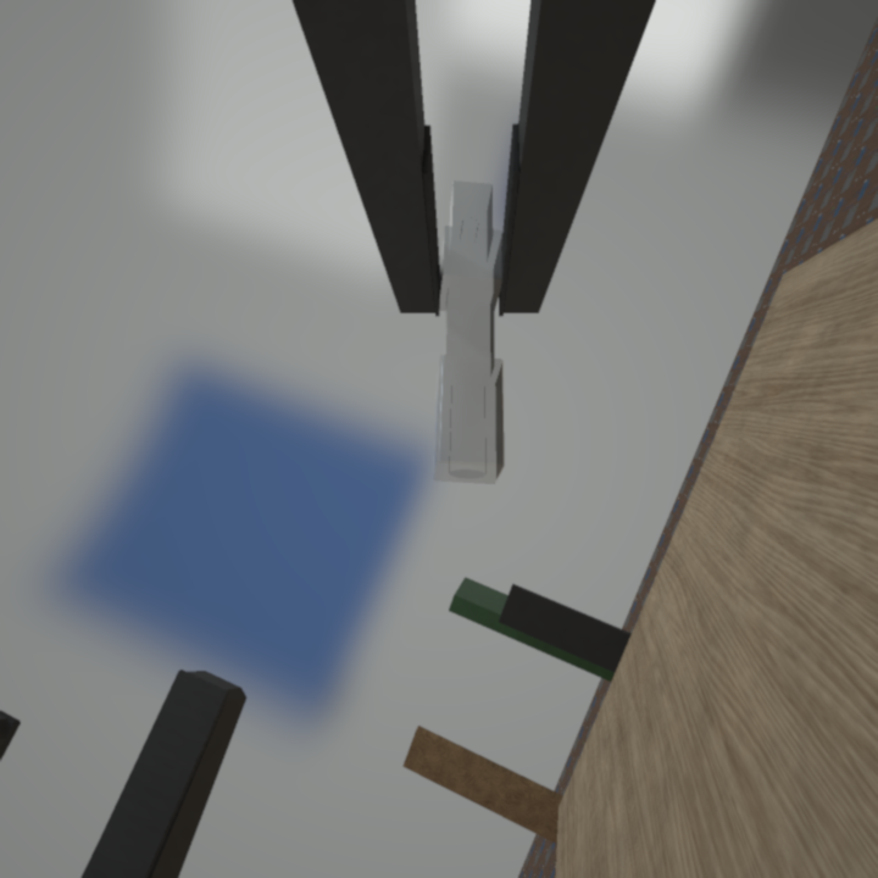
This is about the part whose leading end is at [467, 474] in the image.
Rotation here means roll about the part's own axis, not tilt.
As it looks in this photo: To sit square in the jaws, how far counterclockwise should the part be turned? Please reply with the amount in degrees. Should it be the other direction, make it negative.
+6.8

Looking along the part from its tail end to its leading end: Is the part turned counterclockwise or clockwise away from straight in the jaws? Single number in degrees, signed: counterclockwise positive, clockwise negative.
+6.8

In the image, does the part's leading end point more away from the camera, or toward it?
Toward

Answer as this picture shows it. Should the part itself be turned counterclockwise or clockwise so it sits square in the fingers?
Counterclockwise

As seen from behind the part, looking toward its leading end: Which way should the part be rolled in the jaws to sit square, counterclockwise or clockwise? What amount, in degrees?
Clockwise, 6.8 deg
